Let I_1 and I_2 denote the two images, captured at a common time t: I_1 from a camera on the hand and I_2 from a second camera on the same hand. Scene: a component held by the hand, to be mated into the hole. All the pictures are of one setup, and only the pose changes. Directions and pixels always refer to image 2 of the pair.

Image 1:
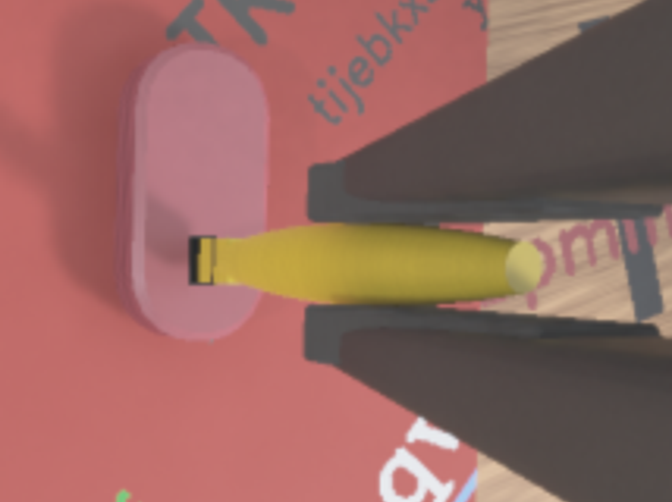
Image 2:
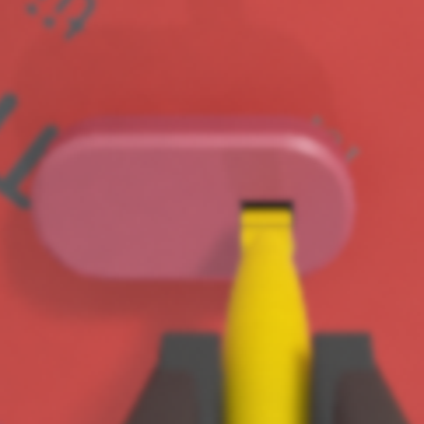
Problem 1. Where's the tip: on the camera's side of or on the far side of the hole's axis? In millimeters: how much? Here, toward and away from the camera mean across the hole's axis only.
0 mm

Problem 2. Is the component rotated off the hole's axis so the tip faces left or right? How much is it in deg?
0°

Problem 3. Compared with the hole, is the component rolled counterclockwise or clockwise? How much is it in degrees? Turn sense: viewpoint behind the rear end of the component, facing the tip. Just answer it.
0°

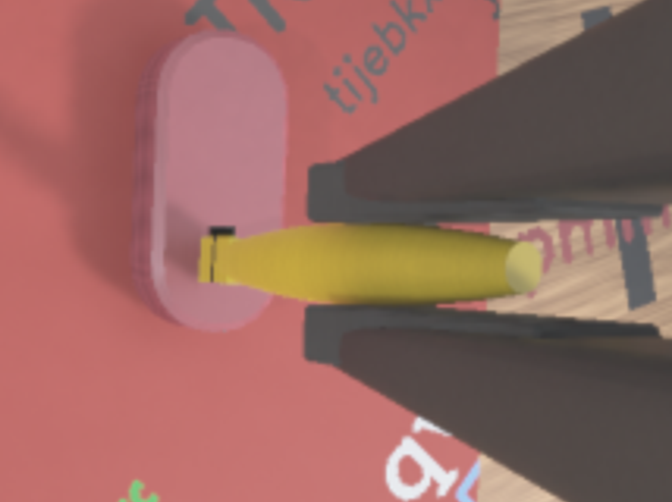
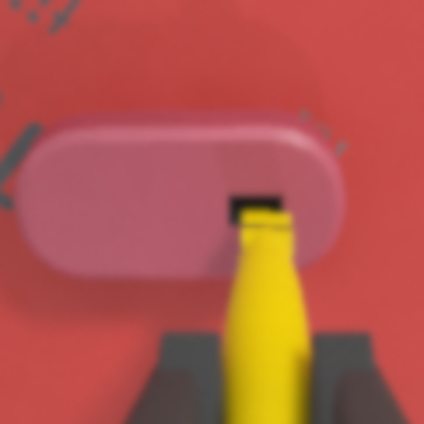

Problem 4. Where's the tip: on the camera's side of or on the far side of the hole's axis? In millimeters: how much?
Far side, 2 mm

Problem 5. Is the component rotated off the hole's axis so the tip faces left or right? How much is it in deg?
Right, 2°

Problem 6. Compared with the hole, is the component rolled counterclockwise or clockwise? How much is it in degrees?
Clockwise, 3°

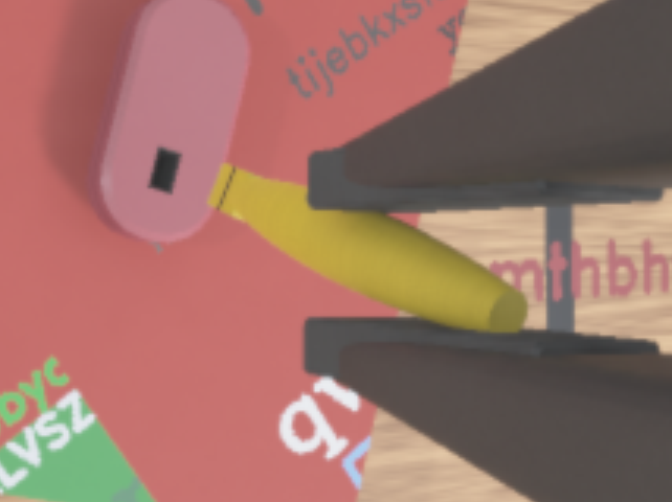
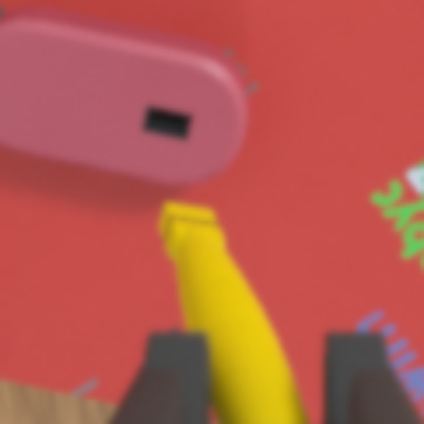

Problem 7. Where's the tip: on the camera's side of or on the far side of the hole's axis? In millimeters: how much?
Far side, 2 mm

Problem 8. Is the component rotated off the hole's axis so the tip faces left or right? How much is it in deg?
Left, 13°

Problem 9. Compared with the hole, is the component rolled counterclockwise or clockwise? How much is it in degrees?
Clockwise, 3°

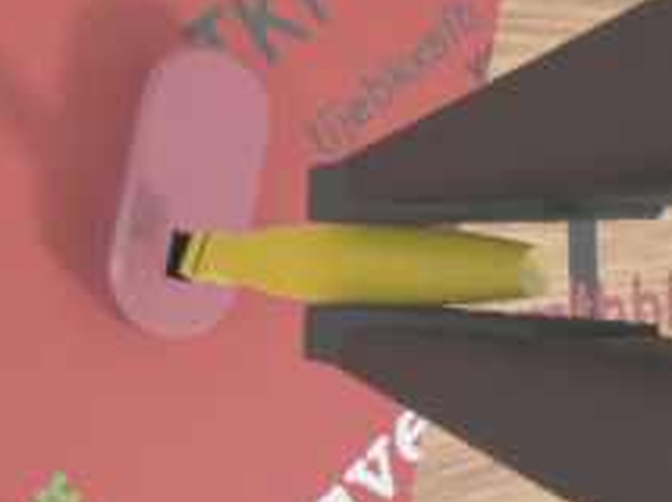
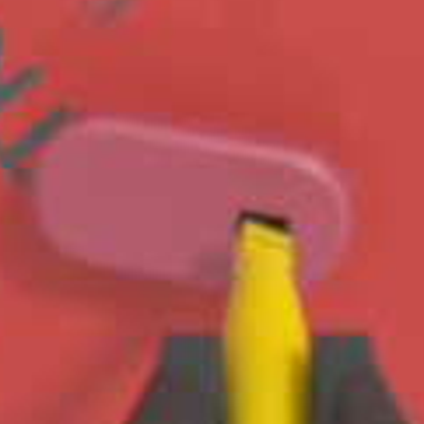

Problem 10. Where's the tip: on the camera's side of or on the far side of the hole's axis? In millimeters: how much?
0 mm

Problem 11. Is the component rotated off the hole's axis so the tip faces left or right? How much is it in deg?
0°

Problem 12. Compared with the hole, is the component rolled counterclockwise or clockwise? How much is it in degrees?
Clockwise, 11°
